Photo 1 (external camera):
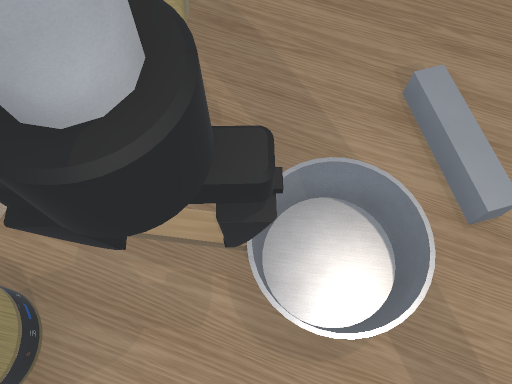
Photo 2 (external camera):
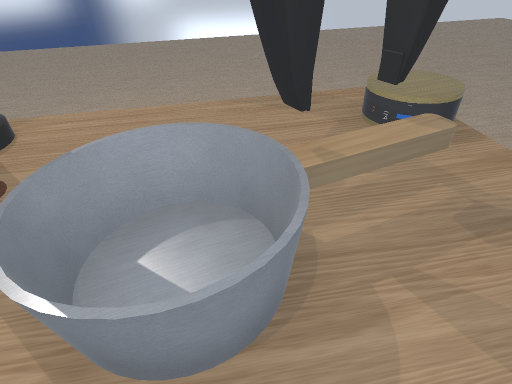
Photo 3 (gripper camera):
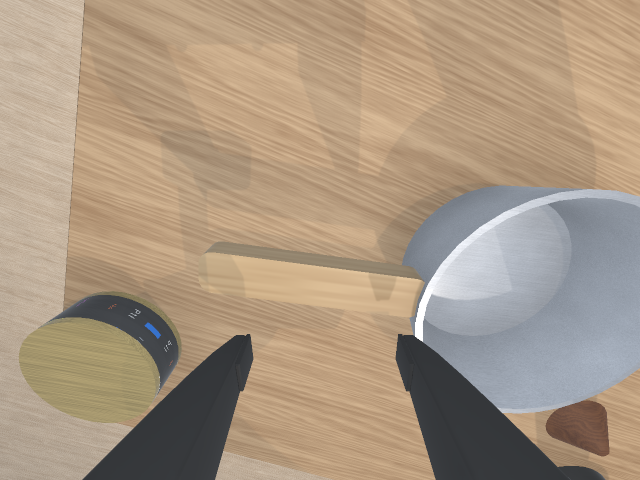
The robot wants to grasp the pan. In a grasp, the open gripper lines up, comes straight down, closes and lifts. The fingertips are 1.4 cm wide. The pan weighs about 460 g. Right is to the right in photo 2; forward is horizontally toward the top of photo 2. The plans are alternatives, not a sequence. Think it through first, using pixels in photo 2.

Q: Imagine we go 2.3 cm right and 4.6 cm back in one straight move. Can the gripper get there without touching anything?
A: Path of the gripper's tip: (347, 93) to (427, 128)
Height above the table: 7.1 cm to 7.1 cm
Nothing is in the way.
Answer: Yes.

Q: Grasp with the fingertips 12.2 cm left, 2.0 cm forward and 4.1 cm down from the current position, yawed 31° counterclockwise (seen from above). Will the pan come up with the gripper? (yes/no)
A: Open fingertips: (117, 171) and (181, 129)
Their height above the table: 3.1 cm
Way in: a finger hits the pan at (107, 137).
Answer: no
